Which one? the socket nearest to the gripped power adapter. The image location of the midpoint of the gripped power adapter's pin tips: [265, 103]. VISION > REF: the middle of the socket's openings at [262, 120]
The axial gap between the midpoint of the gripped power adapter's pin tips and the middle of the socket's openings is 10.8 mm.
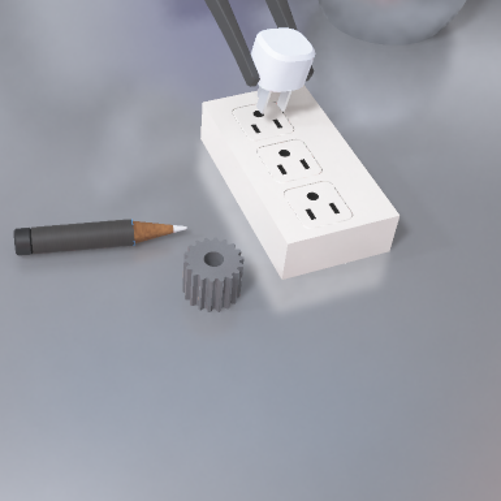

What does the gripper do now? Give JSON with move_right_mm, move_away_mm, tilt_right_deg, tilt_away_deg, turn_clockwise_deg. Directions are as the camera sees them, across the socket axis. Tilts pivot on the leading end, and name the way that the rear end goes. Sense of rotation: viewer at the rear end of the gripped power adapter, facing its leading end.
{"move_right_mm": -0.4, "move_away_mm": -1.0, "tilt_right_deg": -10, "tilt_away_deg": -3, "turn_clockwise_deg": 4}
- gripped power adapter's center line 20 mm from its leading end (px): [276, 72]
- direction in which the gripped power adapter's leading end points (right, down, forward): [-0.20, 0.67, 0.71]
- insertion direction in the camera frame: [-0.01, 0.67, 0.74]
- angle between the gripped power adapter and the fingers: 73 degrees
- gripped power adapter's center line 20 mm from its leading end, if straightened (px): [269, 72]
